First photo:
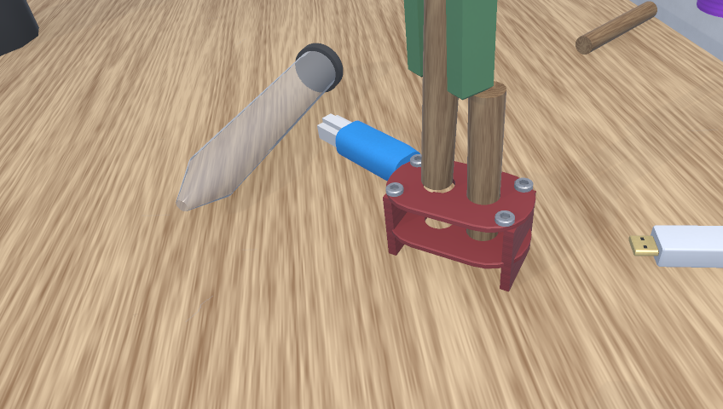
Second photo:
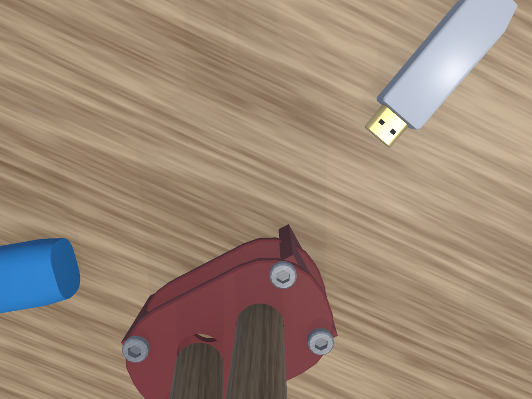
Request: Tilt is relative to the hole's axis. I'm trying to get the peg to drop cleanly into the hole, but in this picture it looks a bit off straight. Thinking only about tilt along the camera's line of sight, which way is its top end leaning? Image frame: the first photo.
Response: Toward the camera
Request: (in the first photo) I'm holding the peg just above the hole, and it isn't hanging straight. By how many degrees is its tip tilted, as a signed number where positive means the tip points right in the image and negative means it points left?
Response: -3°
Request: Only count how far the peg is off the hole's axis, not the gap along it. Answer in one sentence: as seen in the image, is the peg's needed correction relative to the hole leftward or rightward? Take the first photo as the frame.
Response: Its needed correction is rightward.
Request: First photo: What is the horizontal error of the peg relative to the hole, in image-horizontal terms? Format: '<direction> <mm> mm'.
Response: left 1 mm
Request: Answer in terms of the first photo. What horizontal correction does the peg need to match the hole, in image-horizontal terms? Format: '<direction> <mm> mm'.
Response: right 1 mm
